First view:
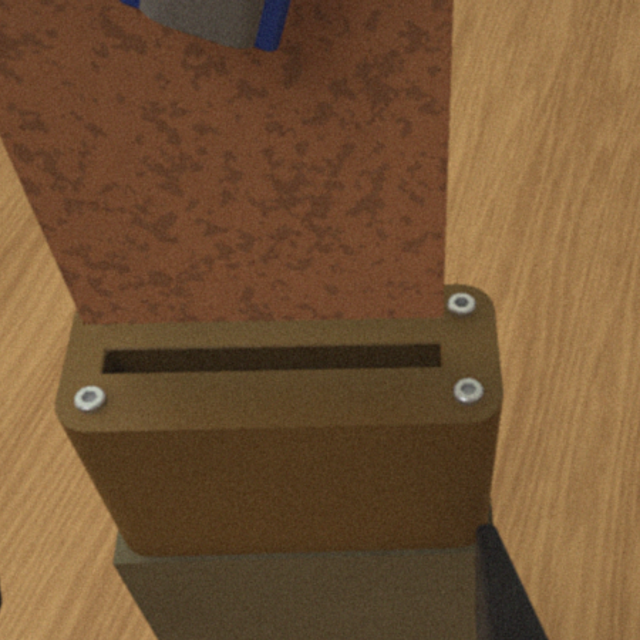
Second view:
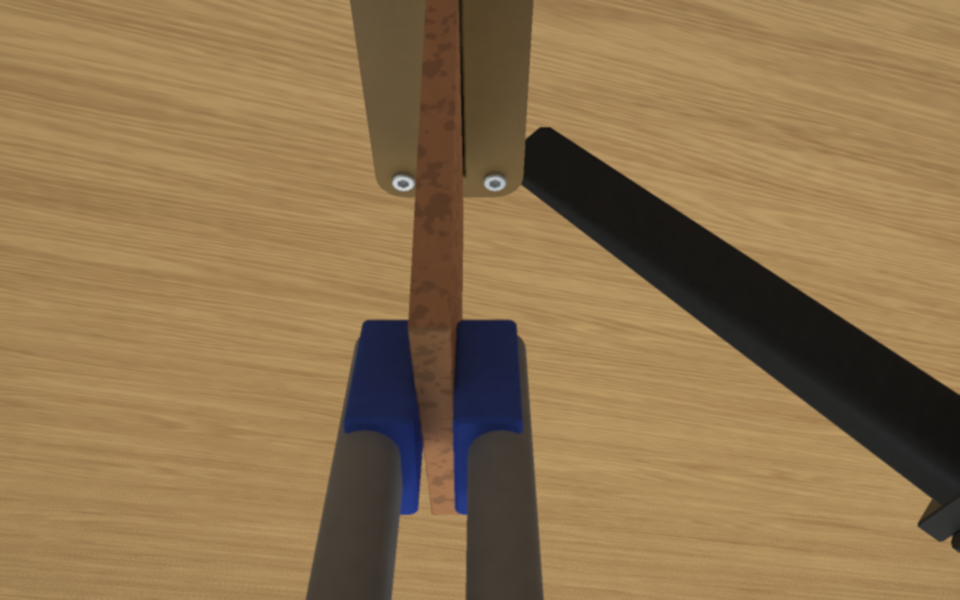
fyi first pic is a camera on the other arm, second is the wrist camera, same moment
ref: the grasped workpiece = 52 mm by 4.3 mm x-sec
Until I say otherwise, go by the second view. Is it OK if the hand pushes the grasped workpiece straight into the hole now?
Yes. It's lined up and straight, so push it straight in.
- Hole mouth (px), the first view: (273, 357)
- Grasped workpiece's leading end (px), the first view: (265, 311)
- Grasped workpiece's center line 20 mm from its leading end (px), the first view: (243, 200)
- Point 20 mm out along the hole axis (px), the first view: (254, 260)
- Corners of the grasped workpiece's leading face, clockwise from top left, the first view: (88, 303), (441, 297), (443, 318), (84, 325)
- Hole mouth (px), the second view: (449, 71)
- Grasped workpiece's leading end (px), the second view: (448, 112)
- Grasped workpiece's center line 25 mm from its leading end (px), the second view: (444, 231)
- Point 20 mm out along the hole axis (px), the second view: (446, 156)
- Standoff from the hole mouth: 10.3 mm
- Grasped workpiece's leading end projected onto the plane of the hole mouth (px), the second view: (449, 70)
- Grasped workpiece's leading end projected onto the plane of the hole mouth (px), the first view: (274, 357)
